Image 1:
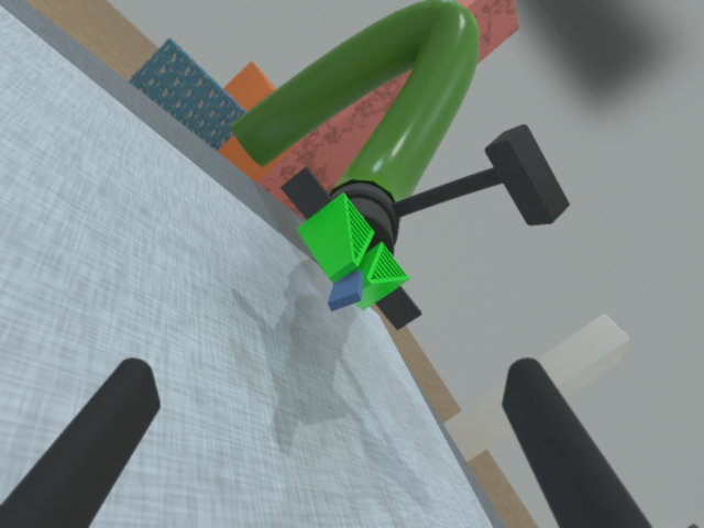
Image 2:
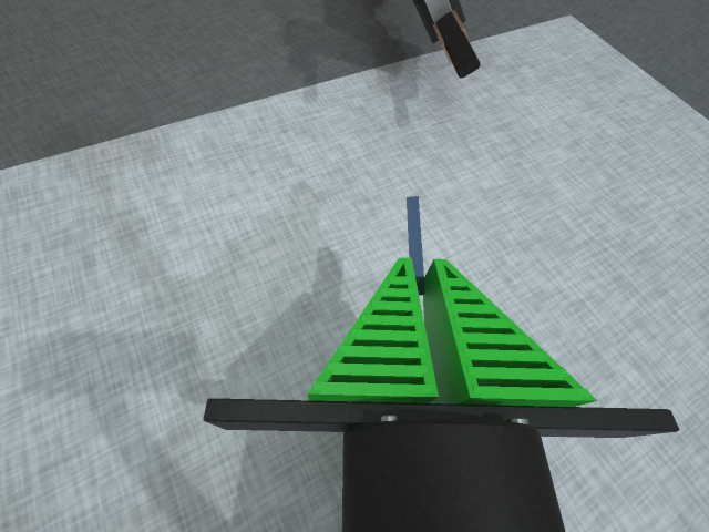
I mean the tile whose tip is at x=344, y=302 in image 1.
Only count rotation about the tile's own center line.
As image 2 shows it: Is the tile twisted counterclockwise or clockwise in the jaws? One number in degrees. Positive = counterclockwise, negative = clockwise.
15.1
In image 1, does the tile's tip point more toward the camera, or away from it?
toward
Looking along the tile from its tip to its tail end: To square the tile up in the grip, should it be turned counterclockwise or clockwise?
counterclockwise
